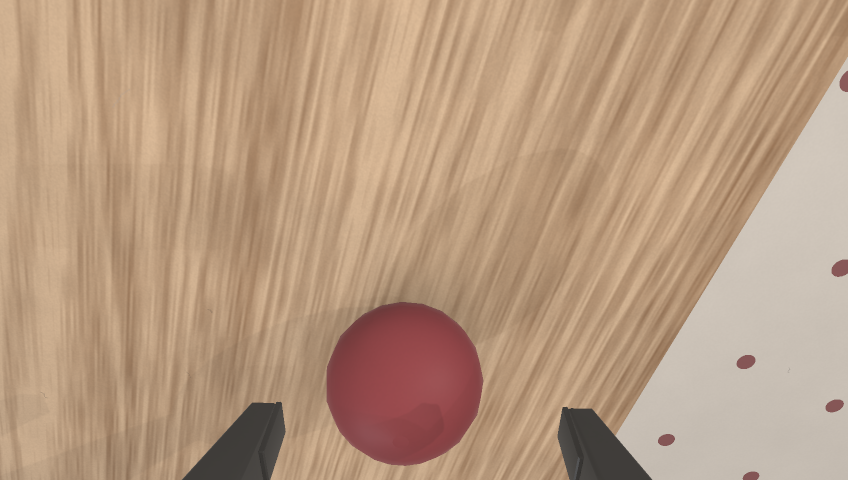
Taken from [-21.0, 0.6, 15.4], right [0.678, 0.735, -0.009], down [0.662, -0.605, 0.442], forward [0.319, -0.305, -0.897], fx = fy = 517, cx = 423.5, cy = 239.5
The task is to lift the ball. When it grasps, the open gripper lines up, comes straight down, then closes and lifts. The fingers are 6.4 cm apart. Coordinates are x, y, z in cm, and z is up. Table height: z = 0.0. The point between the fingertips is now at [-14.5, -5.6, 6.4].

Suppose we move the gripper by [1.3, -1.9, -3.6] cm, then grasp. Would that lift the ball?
Yes.

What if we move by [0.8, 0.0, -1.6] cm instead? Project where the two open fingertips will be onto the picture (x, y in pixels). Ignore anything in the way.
[323, 388] and [564, 393]

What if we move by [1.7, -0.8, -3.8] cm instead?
[339, 368] and [542, 372]

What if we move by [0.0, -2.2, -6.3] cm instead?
[288, 314] and [468, 317]

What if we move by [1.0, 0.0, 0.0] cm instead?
[315, 439] and [584, 444]

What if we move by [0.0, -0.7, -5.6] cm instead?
[313, 301] and [505, 304]
